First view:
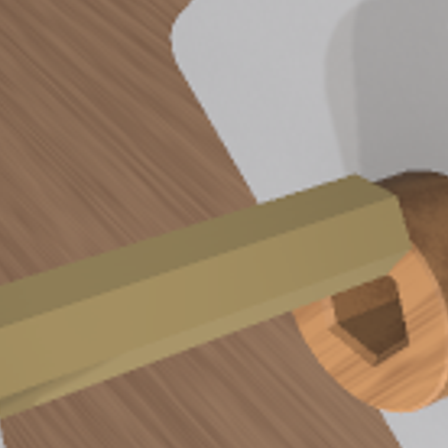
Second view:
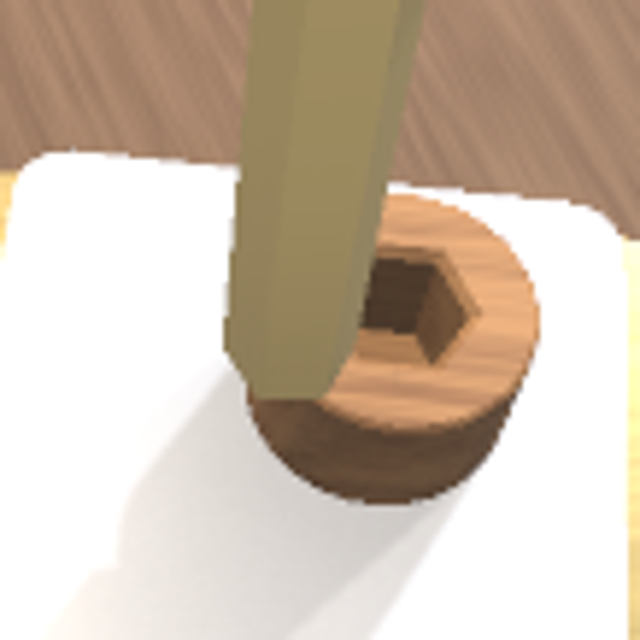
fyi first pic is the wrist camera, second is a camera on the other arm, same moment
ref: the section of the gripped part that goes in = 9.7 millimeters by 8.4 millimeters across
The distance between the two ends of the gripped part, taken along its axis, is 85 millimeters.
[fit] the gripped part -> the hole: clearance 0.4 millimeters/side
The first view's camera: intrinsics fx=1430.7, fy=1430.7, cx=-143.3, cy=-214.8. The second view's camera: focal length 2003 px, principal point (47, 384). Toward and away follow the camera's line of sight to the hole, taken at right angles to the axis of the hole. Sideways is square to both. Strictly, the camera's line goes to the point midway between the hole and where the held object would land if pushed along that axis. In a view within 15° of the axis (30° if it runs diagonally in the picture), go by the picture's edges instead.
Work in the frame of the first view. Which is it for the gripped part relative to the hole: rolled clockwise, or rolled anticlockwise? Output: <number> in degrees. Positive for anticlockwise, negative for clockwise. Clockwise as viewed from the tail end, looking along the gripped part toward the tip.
7
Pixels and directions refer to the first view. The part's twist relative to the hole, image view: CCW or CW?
CCW
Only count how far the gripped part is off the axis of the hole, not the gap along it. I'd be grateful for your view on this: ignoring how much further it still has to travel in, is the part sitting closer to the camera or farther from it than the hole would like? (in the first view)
closer
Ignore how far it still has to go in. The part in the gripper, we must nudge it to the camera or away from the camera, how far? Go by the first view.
Away from the camera, 7.1 mm.
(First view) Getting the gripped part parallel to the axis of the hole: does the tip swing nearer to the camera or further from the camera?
nearer
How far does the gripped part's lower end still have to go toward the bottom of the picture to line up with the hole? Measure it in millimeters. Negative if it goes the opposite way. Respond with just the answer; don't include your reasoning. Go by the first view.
6.5
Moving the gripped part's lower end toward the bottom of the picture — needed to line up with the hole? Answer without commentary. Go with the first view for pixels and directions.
yes
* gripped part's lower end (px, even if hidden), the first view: (374, 222)
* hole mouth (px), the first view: (360, 304)
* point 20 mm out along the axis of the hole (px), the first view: (210, 364)
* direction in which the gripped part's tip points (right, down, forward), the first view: [0.86, -0.08, 0.51]
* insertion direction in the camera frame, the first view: [0.87, -0.10, 0.49]
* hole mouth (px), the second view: (400, 305)
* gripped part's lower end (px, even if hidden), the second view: (287, 351)
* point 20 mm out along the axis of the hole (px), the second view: (447, 149)
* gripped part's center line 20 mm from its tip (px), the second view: (310, 198)
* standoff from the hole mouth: 0.3 mm
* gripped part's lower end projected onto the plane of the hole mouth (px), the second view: (287, 353)
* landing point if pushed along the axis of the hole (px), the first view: (376, 221)
